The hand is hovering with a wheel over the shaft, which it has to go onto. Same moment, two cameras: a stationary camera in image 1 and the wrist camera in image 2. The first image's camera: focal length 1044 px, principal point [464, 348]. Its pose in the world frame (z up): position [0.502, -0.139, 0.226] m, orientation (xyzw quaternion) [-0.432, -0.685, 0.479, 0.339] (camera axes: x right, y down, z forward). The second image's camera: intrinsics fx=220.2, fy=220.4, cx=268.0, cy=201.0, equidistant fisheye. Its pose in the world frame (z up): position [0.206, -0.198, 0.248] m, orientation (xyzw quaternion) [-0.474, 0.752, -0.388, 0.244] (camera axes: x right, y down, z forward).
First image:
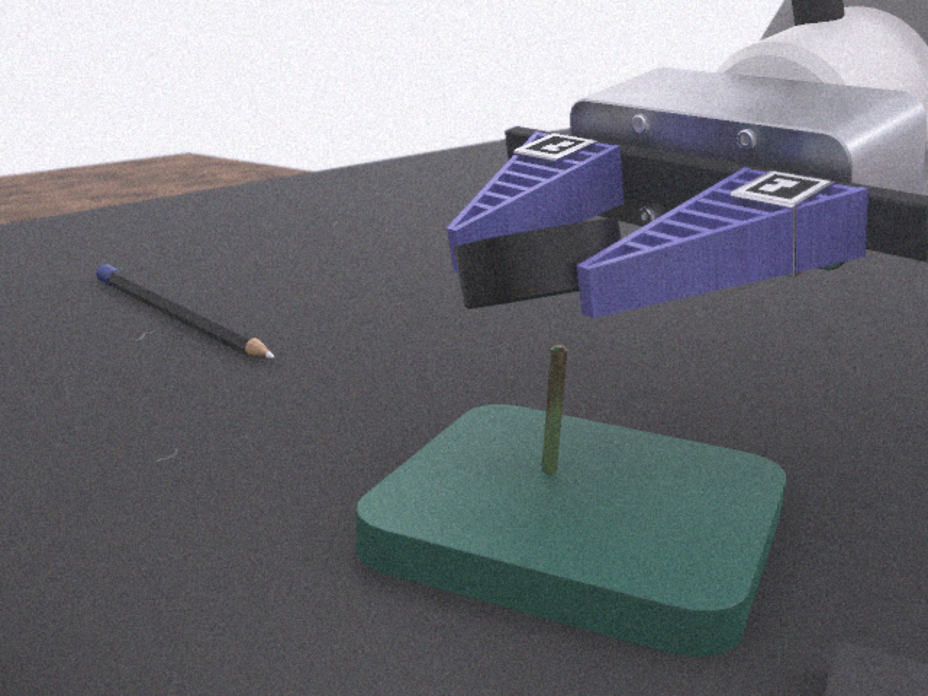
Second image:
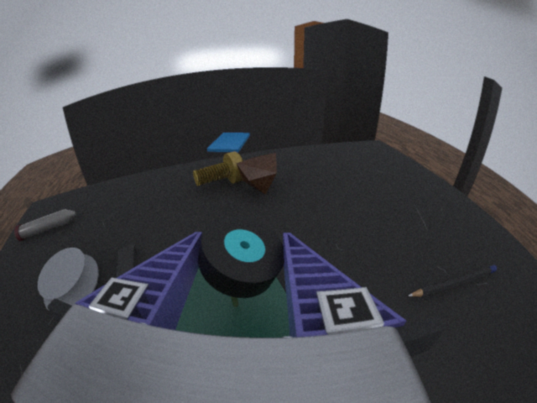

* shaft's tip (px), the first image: [559, 346]
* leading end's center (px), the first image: [546, 295]
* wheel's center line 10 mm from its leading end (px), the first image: [539, 253]
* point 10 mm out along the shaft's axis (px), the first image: [562, 305]
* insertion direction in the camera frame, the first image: [-0.05, 0.95, 0.31]
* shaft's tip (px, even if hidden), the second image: [229, 276]
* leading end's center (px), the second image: [237, 263]
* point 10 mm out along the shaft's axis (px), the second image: [226, 265]
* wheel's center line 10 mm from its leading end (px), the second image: [242, 251]
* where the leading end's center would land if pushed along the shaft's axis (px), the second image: [239, 276]
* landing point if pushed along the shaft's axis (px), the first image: [542, 340]

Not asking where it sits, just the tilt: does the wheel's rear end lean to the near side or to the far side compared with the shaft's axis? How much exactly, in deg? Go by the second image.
near side, 5°

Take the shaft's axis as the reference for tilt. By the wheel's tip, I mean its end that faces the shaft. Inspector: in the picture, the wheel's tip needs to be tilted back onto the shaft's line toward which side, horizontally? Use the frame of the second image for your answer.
Right

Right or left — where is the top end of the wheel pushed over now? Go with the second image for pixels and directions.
It is pushed over to the right.

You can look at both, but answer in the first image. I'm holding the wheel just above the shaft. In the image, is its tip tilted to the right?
Yes

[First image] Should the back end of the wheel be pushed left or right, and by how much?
Right, 14°
